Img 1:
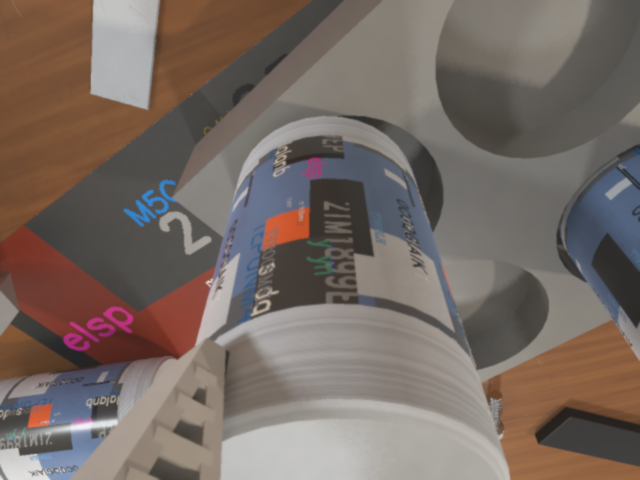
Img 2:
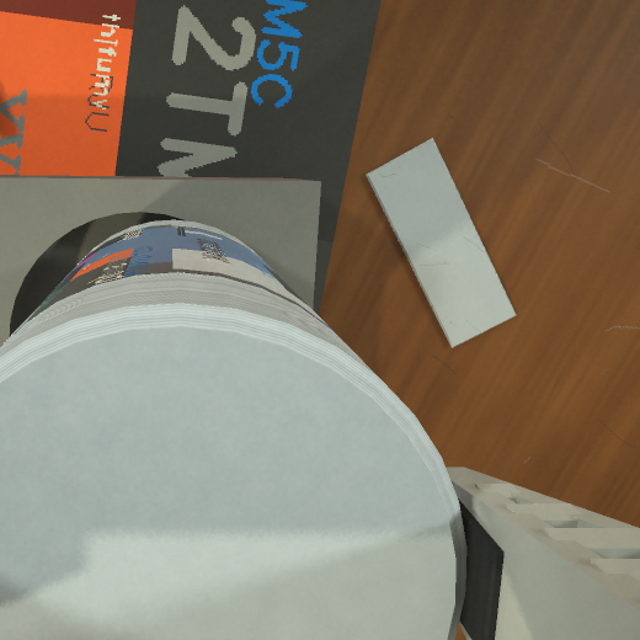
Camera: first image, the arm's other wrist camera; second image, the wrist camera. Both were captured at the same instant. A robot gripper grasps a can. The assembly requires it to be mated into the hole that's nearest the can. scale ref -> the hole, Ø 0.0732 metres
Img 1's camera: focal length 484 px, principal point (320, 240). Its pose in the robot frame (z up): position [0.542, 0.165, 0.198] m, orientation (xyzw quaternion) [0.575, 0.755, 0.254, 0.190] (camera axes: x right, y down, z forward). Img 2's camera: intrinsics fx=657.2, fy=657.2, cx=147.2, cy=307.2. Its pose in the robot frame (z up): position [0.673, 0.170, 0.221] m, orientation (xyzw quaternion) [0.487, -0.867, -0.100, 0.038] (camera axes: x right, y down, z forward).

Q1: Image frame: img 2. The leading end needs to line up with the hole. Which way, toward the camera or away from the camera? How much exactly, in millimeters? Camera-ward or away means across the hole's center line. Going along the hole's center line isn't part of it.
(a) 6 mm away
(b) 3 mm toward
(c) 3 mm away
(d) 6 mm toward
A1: c

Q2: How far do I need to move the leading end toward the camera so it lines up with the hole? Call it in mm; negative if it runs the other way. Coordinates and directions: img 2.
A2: -3

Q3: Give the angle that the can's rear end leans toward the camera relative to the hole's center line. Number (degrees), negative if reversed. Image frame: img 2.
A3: 0
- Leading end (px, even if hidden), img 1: (326, 197)
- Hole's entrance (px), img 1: (346, 207)
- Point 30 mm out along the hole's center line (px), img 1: (350, 257)
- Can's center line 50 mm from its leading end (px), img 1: (328, 289)
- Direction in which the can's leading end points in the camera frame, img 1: [-0.01, -0.60, 0.80]
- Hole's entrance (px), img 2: (139, 344)
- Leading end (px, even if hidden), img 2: (171, 338)
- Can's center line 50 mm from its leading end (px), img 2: (172, 401)
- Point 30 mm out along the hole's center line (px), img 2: (133, 378)
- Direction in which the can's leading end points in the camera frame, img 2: [0.03, -0.21, 0.98]
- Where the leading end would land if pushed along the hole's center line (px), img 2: (171, 336)
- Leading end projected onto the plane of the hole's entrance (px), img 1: (326, 196)
